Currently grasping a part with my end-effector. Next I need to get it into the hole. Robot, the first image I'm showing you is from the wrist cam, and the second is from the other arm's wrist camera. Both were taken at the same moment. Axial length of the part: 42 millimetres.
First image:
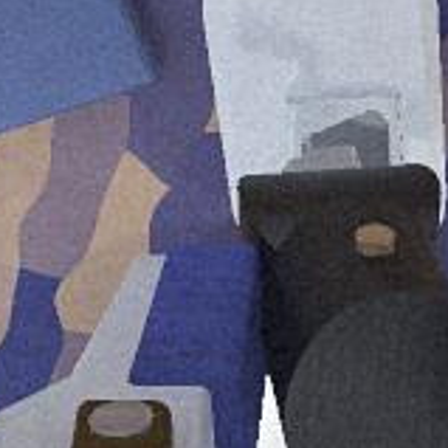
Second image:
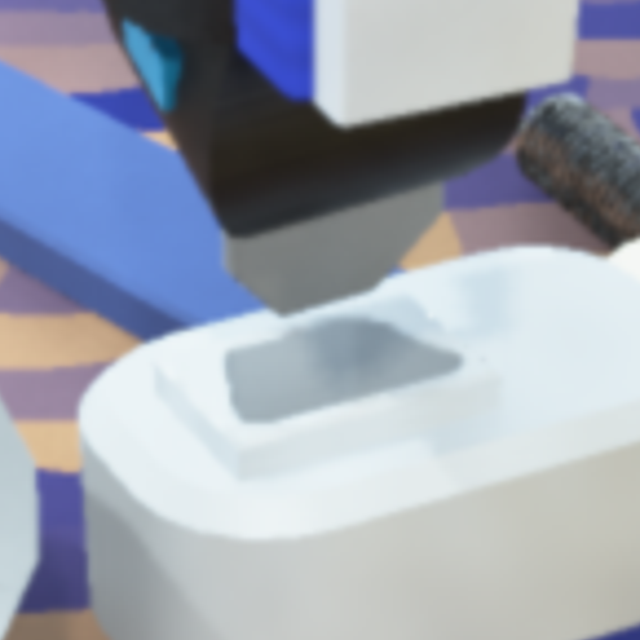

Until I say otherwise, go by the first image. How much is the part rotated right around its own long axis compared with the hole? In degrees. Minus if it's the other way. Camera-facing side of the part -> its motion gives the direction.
6.3
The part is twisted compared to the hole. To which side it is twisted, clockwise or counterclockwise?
Clockwise
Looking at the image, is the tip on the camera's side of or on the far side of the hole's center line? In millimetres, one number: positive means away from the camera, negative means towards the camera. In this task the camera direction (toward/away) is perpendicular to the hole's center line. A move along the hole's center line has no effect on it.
-1
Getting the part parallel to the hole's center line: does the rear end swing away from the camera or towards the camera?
Towards
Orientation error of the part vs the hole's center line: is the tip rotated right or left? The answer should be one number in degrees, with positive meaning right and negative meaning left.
-12.6
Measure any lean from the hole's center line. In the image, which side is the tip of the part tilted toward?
Left
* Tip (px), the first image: [305, 176]
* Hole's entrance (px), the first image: [348, 178]
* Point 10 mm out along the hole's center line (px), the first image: [347, 215]
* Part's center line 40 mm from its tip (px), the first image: [381, 400]
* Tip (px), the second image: [317, 285]
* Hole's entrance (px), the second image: [326, 363]
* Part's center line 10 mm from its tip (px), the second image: [313, 163]
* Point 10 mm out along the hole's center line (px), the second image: [325, 221]
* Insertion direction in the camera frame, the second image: [0.05, 0.75, 0.66]
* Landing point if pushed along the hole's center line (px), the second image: [318, 325]
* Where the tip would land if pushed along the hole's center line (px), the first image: [306, 166]
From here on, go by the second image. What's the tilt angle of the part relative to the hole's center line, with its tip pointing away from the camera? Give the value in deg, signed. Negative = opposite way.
13.6
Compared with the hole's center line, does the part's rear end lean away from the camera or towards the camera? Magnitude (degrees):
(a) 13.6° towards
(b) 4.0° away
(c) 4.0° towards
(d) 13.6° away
a
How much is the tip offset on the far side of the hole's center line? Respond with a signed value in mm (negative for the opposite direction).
5
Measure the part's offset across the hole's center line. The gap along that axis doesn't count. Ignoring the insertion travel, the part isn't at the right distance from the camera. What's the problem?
It's too far from the camera.
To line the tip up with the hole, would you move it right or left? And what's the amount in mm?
Right, 1 mm
